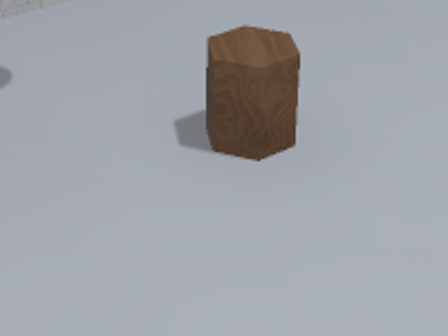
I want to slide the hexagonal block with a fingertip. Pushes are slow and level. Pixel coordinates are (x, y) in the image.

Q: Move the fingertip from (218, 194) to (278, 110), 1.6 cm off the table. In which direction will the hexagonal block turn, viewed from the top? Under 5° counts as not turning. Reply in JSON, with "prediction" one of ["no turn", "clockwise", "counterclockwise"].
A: {"prediction": "counterclockwise"}
